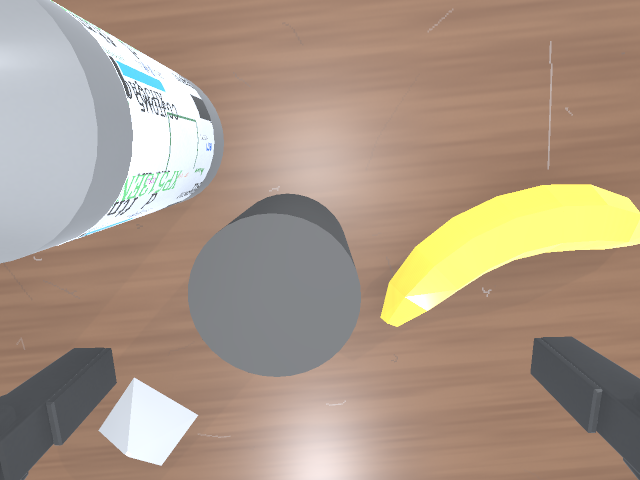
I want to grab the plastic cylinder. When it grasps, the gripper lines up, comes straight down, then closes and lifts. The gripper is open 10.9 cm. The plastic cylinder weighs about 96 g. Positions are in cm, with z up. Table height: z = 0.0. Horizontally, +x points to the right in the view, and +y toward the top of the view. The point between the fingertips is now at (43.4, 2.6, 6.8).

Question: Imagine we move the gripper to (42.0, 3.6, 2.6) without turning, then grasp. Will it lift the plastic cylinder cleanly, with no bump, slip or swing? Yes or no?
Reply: Yes

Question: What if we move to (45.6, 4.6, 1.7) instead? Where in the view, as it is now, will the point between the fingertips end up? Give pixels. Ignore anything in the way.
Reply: (380, 243)

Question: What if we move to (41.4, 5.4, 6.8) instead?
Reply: (241, 257)

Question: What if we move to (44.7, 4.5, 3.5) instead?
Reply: (360, 258)

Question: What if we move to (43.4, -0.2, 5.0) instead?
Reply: (322, 411)

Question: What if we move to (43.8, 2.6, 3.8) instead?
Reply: (334, 314)

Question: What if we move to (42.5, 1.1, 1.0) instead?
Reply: (299, 320)
